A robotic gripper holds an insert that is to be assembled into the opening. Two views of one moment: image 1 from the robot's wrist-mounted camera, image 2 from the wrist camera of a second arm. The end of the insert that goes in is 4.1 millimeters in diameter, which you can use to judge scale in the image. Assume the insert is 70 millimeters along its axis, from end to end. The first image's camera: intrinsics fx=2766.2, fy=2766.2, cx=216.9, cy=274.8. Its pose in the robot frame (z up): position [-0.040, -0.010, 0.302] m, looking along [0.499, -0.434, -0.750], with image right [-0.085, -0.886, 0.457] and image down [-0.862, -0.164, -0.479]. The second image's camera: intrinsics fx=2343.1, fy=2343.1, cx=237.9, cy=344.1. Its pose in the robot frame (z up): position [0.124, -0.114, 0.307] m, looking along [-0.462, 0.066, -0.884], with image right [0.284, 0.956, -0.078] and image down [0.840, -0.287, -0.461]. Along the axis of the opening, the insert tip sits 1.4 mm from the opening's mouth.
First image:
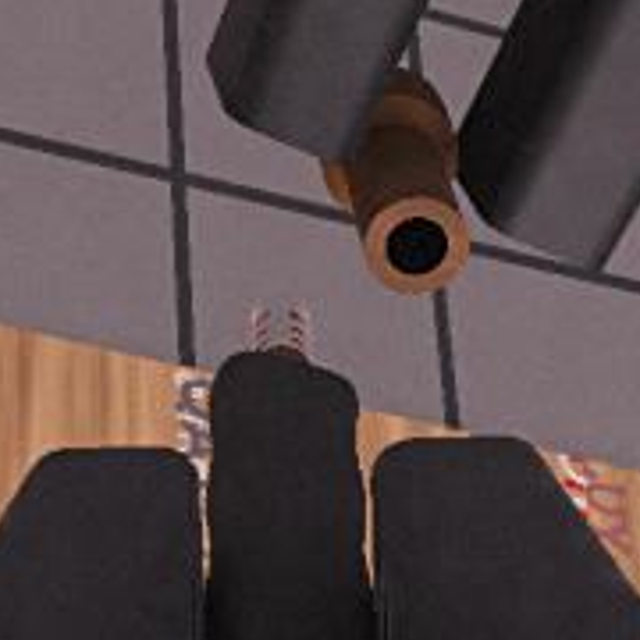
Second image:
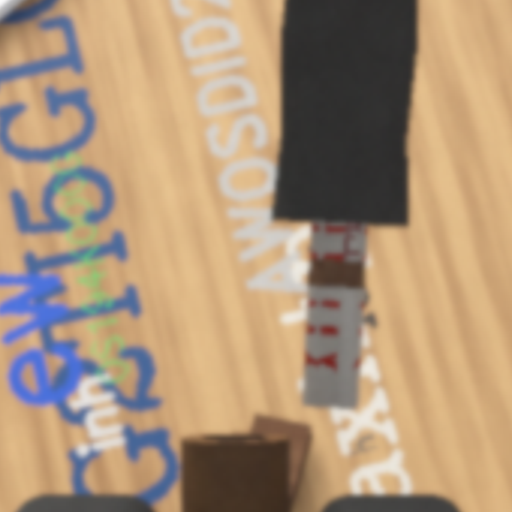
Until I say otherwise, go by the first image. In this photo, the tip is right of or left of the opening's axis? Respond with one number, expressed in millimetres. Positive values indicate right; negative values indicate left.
-10
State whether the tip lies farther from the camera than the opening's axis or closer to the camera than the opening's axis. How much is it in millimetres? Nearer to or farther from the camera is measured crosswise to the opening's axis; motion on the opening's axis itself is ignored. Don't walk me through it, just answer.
farther, 2 mm
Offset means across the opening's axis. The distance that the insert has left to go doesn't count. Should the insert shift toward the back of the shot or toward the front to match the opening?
Toward the front
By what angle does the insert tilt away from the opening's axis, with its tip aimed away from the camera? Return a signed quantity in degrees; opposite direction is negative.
1
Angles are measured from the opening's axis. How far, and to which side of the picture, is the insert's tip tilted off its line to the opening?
4° to the right
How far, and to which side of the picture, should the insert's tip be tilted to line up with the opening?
4° to the left
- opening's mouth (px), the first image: (416, 246)
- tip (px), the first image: (280, 318)
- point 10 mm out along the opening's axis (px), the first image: (435, 308)
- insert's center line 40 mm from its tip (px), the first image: (289, 623)
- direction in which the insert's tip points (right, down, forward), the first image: [0.01, -0.42, 0.91]
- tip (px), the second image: (330, 407)
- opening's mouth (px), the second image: (235, 437)
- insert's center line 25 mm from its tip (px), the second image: (348, 52)
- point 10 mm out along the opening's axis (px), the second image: (233, 288)
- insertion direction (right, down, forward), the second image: [0.01, 1.00, 0.05]
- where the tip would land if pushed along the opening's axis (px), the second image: (330, 426)
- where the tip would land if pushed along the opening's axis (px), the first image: (278, 310)
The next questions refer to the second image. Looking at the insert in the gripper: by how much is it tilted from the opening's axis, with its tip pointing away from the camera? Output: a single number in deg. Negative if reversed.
-1
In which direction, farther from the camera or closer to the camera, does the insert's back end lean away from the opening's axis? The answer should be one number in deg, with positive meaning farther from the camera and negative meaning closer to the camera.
1
